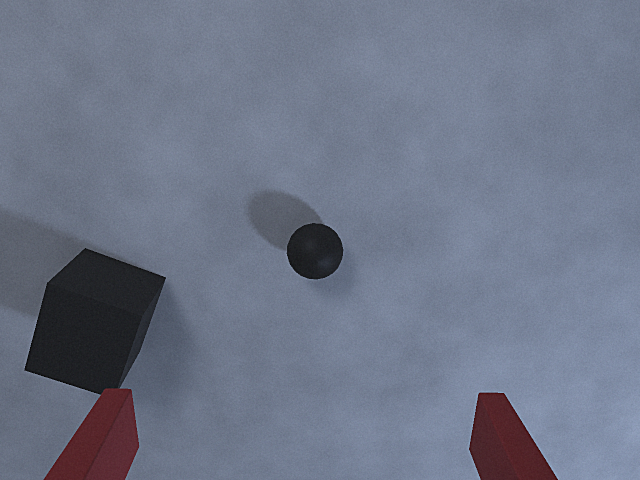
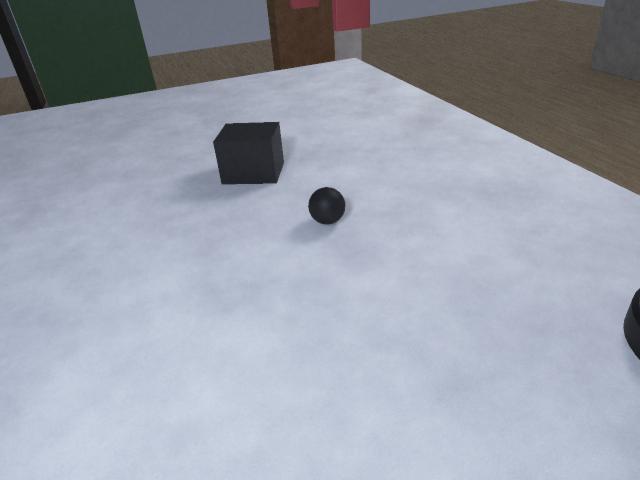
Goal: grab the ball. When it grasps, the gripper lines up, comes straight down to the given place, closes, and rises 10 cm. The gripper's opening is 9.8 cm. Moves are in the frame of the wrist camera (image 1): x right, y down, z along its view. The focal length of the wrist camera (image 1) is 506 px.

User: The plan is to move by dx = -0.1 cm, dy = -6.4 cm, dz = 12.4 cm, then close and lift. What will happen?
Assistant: A finger catches its edge, and pushes it aside.

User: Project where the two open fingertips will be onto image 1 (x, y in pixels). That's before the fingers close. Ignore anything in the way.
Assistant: (218, 217) and (401, 220)

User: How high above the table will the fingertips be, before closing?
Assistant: 2.5 cm
